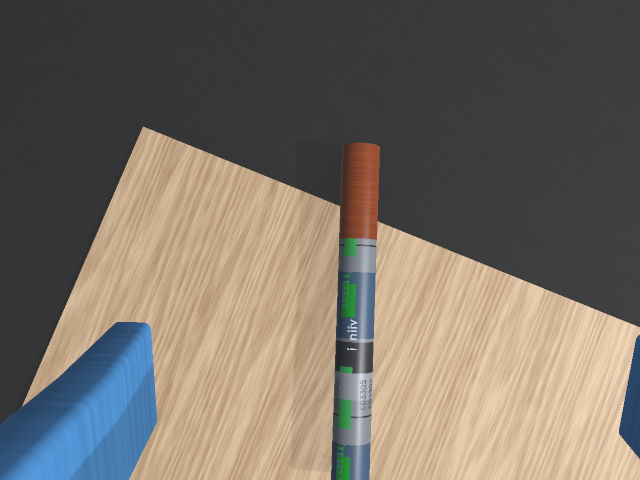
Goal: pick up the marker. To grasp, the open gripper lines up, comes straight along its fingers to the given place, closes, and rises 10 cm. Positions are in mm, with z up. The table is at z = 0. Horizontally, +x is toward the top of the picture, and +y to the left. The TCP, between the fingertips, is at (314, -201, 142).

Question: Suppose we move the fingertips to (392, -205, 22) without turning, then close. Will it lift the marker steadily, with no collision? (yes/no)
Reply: no

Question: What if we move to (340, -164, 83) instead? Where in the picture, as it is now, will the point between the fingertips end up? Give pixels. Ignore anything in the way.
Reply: (243, 258)

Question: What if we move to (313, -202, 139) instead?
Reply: (395, 384)

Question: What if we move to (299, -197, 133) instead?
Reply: (369, 448)

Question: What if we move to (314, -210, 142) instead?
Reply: (438, 381)
